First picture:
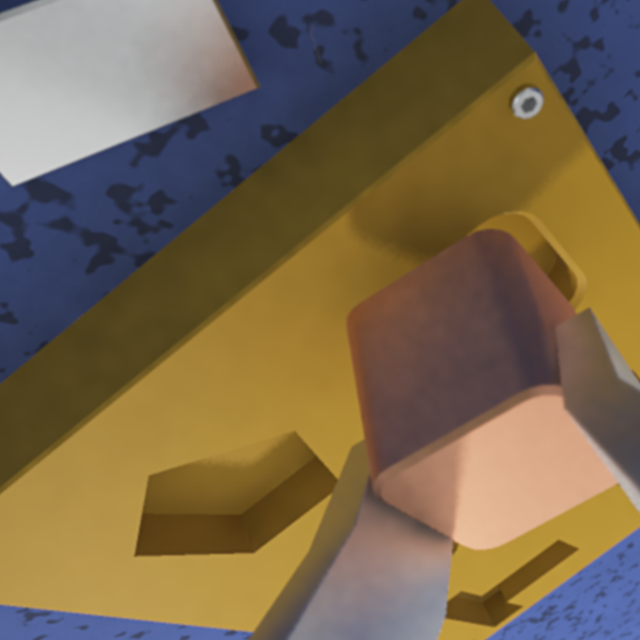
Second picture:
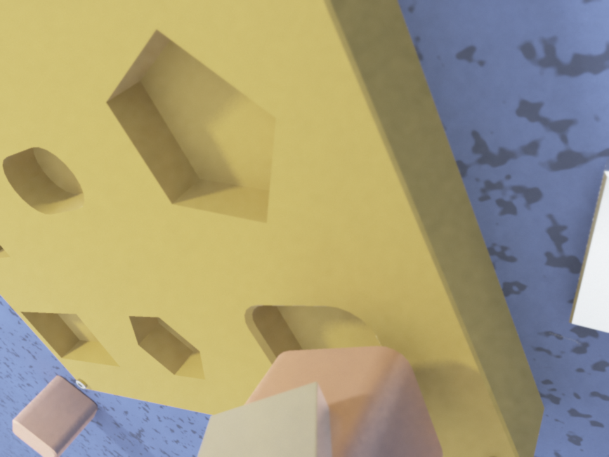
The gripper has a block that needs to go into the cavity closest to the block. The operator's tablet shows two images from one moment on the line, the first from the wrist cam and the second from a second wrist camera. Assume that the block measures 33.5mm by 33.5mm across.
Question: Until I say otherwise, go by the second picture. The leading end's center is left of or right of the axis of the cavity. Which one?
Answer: right
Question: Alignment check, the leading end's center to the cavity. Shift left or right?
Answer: left
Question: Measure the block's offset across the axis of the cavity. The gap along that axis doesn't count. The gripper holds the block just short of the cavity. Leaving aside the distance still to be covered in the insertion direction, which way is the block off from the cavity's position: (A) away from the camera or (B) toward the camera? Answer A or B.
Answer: B
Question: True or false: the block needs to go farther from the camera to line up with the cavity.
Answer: True
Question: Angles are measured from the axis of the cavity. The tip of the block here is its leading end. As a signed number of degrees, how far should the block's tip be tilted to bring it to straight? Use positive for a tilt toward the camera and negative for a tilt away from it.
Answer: +13°
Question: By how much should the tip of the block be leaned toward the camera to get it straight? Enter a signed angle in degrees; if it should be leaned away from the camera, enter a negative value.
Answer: 13°
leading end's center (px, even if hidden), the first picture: (466, 318)
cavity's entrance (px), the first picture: (484, 310)
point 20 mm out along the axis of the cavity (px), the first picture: (528, 380)
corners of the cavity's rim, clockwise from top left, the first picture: (356, 329), (516, 203), (591, 294), (458, 396)
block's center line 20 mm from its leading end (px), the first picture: (491, 402)
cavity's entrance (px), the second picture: (325, 363)
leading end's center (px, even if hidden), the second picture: (357, 405)
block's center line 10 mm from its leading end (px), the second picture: (342, 438)
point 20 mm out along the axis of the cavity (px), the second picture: (287, 427)
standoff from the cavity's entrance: 11.5 mm
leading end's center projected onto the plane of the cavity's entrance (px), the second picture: (377, 367)
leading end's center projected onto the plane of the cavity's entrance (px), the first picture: (441, 276)
